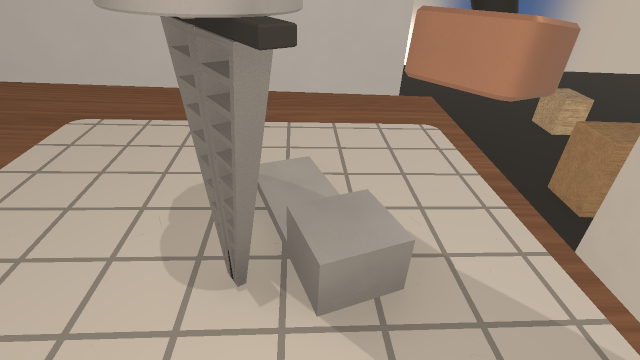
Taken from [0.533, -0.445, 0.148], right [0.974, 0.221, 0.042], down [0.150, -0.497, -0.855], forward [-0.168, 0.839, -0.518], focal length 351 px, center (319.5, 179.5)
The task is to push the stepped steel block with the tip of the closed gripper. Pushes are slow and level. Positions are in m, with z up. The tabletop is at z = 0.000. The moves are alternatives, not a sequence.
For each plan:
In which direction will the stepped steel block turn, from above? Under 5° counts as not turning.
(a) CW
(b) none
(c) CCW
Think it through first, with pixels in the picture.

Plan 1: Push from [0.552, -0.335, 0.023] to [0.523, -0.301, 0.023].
Center of mass: [326, 225]
Path: [407, 303] to [353, 241]
The line of the push goes through the center of mass.
That leaves almost no lever to turn it.
Answer: b

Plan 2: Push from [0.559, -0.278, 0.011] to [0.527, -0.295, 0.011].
Center of mass: [326, 225]
Path: [415, 243] to [358, 253]
Looking along the push, its line passes 0.025 m left of the center of mass.
Pushing on the left turns it clockwise.
Answer: a

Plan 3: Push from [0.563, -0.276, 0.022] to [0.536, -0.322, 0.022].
Center of mass: [326, 225]
Path: [426, 228] to [373, 277]
Looking along the push, its line passes 0.049 m left of the center of mass.
Pushing on the left turns it clockwise.
Answer: a

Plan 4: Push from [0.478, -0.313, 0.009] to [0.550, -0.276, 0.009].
Center of mass: [326, 225]
Path: [265, 261] to [400, 241]
Looking along the push, its line passes 0.018 m right of the center of mass.
Pushing on the right turns it counterclockwise.
Answer: c

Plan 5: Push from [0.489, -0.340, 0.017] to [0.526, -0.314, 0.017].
Center of mass: [326, 225]
Path: [265, 292] to [354, 268]
Looking along the push, its line passes 0.041 m right of the center of mass.
Pushing on the right turns it counterclockwise.
Answer: c
